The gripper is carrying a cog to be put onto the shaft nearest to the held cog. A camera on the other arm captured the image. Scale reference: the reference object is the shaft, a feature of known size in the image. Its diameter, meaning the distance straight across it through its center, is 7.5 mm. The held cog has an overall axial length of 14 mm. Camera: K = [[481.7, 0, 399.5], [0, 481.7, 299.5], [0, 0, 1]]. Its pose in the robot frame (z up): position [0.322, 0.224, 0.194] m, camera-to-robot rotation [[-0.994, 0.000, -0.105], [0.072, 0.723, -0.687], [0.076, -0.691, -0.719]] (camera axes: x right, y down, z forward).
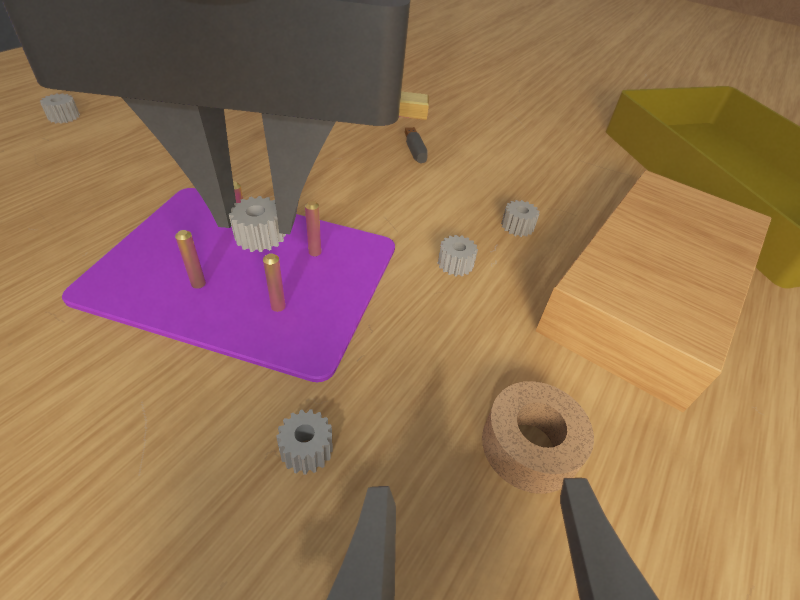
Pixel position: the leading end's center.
[260, 236]

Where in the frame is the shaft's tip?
[270, 256]

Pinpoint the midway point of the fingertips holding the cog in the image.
[258, 223]

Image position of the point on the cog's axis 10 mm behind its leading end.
[256, 218]

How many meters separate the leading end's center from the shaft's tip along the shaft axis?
0.0127 m

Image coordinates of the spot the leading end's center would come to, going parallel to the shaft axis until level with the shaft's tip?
[264, 257]

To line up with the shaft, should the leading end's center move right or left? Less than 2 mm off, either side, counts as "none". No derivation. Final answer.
right

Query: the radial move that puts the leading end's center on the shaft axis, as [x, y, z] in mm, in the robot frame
[-2.9, -0.7, 0.0]

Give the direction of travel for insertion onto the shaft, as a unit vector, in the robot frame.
[0.00, 0.00, -1.00]

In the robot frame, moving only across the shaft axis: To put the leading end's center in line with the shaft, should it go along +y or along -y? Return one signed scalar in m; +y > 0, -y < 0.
-0.0007
